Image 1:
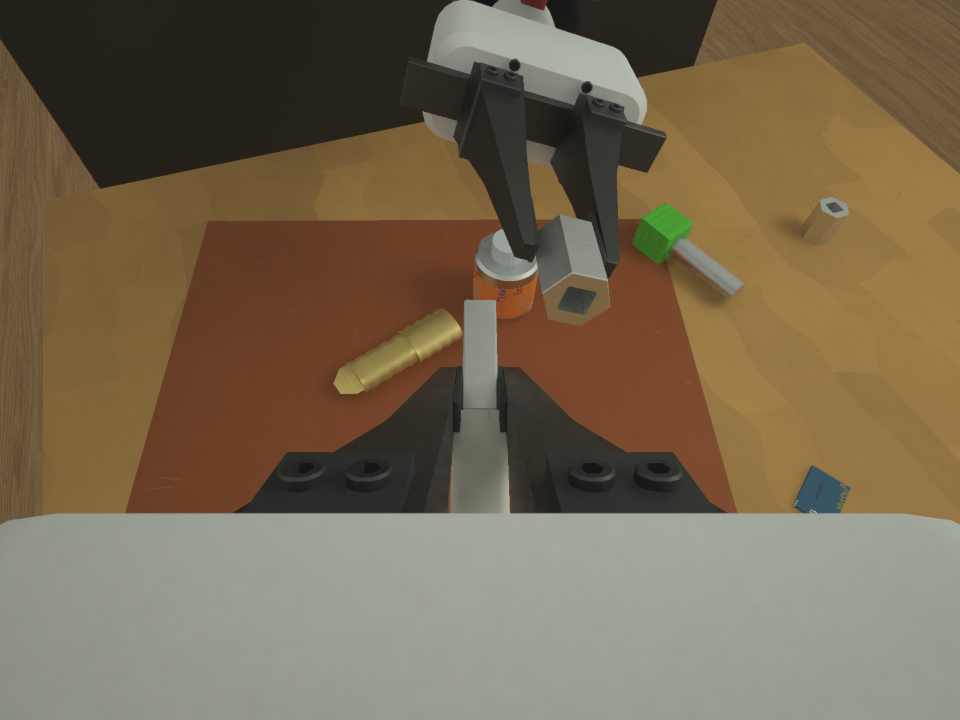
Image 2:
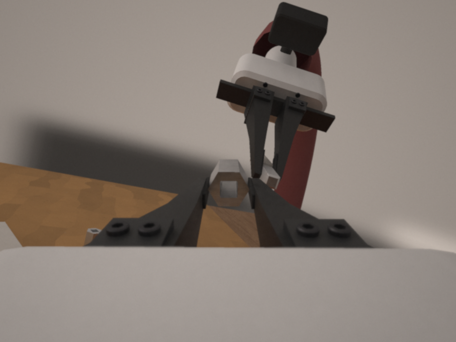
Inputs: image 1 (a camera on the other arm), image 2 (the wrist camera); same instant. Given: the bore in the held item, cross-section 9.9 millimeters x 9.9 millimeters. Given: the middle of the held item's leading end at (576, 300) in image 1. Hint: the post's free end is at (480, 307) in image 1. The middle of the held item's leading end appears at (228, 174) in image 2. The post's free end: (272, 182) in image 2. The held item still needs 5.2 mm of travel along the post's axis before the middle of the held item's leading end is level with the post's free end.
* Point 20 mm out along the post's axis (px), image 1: (480, 262)
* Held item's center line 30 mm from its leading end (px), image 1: (564, 242)
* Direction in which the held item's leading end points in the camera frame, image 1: [0.03, 0.74, -0.67]
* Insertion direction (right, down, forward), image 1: [0.00, 0.79, -0.62]
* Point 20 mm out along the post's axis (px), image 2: (276, 189)
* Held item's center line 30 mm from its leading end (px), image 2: (228, 189)
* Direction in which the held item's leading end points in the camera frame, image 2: [0.00, -0.27, 0.96]
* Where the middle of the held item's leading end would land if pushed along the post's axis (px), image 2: (228, 172)
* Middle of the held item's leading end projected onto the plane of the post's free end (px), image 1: (578, 313)

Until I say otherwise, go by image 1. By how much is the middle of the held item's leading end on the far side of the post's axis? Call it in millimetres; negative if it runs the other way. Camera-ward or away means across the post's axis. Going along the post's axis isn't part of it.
6

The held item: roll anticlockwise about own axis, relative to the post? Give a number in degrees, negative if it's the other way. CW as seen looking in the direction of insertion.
17

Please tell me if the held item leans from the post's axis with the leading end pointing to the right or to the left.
Right

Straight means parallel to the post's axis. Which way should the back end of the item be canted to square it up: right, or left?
It should be canted right.

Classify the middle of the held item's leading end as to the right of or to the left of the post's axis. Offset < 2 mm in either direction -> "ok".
Right

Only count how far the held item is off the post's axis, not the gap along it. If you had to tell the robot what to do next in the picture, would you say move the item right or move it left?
I'd say move it left.

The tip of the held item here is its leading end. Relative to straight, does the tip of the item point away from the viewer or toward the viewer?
toward

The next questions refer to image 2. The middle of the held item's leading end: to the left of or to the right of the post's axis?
Left
